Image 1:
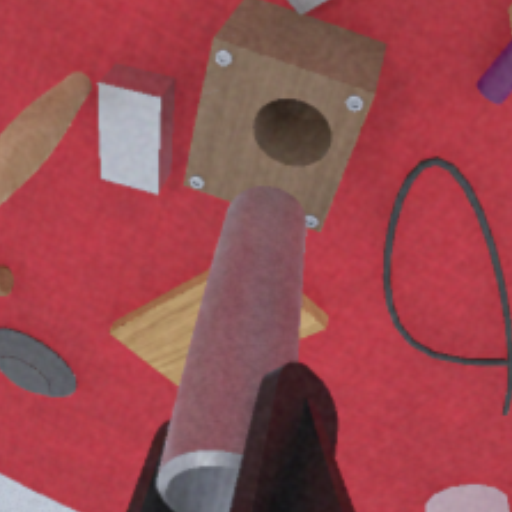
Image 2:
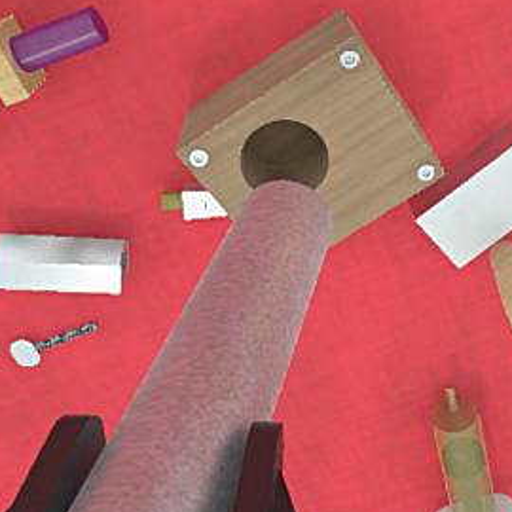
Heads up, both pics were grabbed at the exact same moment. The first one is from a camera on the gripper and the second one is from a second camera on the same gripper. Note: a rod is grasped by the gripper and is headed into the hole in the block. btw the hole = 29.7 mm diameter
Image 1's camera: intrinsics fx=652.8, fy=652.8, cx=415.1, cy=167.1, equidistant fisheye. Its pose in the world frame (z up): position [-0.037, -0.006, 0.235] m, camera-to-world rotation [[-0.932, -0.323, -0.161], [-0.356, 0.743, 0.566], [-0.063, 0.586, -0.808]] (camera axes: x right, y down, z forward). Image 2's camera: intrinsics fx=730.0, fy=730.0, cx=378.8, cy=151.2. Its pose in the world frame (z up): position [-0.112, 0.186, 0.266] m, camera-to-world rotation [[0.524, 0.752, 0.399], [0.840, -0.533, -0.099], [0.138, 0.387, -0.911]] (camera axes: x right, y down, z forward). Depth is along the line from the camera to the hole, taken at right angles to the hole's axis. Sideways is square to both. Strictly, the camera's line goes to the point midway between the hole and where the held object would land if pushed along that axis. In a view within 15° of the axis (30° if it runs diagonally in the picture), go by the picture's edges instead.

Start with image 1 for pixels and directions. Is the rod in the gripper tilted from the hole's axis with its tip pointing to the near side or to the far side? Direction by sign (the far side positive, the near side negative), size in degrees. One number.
14.2
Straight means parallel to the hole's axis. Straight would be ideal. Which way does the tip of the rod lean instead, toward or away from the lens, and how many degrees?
Away from the lens, 14.2°
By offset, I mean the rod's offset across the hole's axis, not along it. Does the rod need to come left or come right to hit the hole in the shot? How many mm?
Left, 2 mm
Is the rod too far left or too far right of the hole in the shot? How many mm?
Right, 2 mm
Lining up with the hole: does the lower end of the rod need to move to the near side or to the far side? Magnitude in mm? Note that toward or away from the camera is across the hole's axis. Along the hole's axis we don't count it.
Near side, 2 mm
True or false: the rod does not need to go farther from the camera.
True
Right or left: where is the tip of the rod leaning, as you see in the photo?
left
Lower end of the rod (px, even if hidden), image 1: (266, 219)
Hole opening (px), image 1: (292, 133)
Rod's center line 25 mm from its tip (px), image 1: (258, 263)
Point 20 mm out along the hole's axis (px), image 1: (279, 165)
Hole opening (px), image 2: (284, 161)
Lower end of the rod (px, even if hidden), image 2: (288, 217)
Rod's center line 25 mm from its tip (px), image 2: (265, 270)
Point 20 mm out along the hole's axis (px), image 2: (286, 187)
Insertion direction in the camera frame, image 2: [-0.14, -0.39, 0.91]
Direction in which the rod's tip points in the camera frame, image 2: [0.12, -0.43, 0.89]
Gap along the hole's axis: 45 mm
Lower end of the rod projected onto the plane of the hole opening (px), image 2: (285, 153)
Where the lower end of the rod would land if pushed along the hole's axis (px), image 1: (296, 139)
